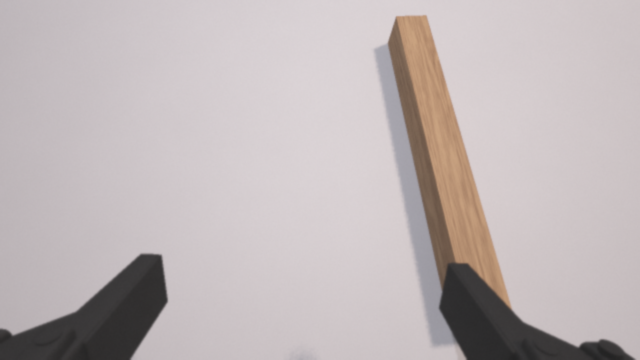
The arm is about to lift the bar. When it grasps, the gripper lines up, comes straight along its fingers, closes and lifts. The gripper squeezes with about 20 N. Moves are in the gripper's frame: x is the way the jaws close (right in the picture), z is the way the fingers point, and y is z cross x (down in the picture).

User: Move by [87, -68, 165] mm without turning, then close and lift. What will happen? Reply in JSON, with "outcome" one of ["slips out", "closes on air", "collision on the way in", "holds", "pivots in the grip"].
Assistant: {"outcome": "holds"}

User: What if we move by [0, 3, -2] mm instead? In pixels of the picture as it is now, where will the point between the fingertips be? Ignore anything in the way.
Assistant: [305, 293]

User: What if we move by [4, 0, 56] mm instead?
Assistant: [315, 214]

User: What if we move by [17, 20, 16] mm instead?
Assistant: [346, 299]

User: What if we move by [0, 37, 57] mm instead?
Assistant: [306, 273]

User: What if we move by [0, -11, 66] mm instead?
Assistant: [309, 186]

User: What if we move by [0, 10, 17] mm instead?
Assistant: [306, 276]

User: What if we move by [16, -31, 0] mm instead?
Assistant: [359, 202]
